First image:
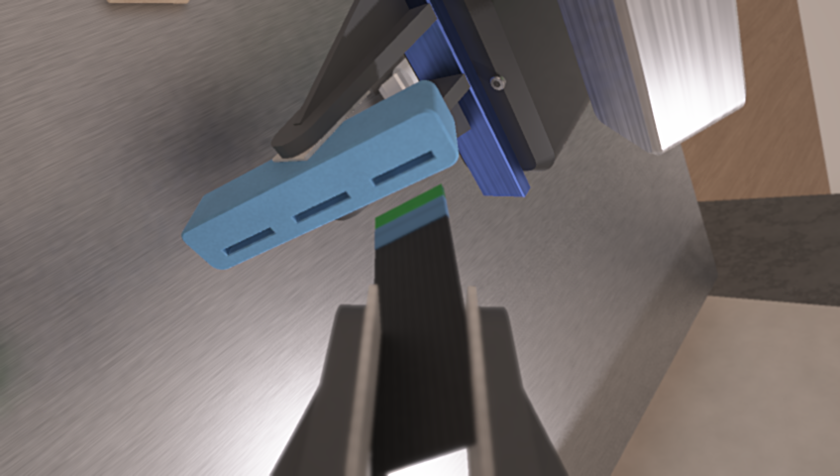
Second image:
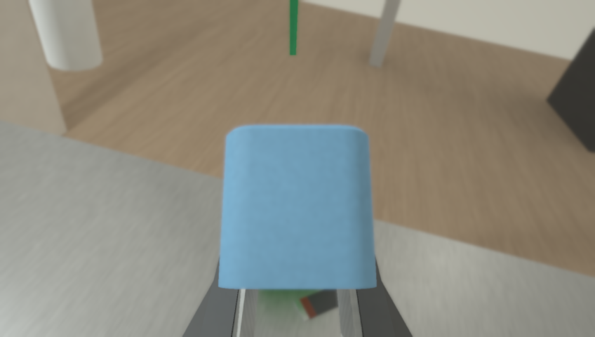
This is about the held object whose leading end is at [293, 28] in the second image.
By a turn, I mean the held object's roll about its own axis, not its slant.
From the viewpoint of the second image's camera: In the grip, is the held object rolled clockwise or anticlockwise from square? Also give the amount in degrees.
Clockwise, 30°
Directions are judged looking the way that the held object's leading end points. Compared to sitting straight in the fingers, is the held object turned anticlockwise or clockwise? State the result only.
Anticlockwise
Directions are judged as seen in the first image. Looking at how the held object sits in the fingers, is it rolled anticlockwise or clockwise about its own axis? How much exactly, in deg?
Anticlockwise, 30°
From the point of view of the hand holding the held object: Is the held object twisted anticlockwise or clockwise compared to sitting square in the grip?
Anticlockwise
